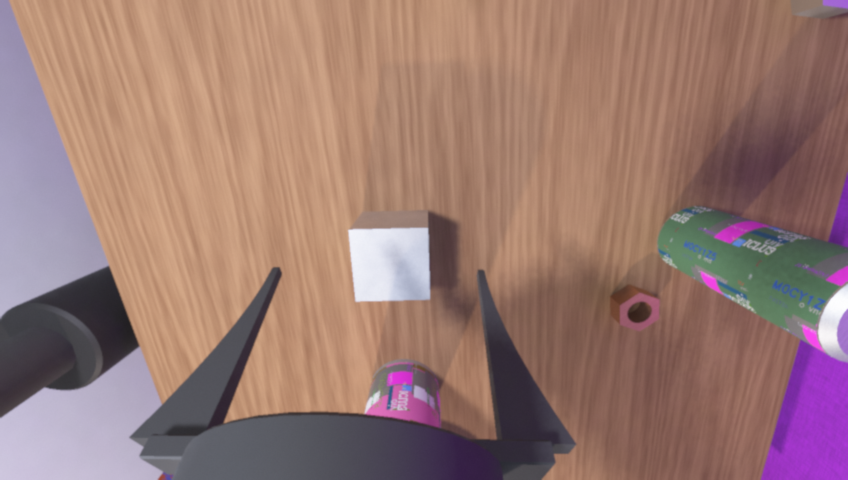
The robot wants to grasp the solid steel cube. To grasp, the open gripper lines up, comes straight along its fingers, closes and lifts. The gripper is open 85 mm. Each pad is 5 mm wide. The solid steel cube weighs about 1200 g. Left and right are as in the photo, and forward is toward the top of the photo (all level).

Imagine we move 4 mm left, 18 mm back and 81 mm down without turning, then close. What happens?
The fingers miss it, and close on air.
